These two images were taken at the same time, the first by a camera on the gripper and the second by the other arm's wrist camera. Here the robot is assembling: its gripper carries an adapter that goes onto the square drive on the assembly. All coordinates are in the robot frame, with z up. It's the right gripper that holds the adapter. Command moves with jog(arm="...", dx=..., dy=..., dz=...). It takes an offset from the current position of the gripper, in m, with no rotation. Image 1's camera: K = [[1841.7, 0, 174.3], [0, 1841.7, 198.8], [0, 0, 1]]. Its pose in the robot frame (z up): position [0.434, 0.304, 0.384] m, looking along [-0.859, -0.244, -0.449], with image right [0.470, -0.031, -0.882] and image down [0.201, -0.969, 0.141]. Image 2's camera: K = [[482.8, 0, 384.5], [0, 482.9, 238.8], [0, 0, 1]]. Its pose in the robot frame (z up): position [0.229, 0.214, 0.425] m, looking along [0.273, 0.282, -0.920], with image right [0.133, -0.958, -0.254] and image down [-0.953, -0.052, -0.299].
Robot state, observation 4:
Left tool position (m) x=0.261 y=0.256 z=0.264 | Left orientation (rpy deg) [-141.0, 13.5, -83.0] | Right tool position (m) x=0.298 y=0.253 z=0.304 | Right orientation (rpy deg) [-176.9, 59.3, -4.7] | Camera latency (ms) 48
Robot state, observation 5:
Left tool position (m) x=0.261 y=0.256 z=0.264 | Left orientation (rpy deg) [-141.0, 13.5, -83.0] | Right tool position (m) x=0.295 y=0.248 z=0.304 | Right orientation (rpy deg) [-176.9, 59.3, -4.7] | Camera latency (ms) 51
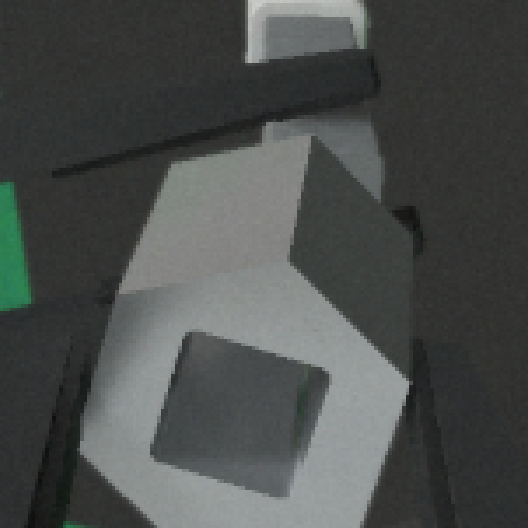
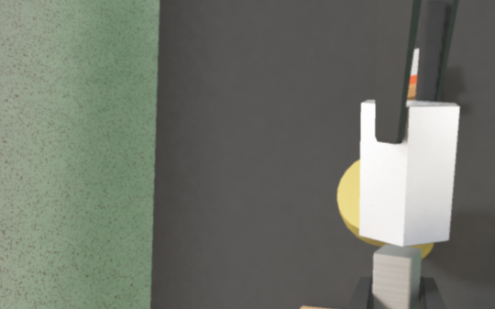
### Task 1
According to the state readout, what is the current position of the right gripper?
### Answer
x=0.295 y=0.248 z=0.304

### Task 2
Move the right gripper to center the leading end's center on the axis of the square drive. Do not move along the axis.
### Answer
jog(arm="right", dx=0.003, dy=0.003, dz=-0.005)

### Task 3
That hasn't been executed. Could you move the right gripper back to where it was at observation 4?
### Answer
jog(arm="right", dx=0.003, dy=0.005, dz=0.000)

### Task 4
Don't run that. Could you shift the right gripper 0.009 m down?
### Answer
jog(arm="right", dx=0.000, dy=0.000, dz=-0.009)
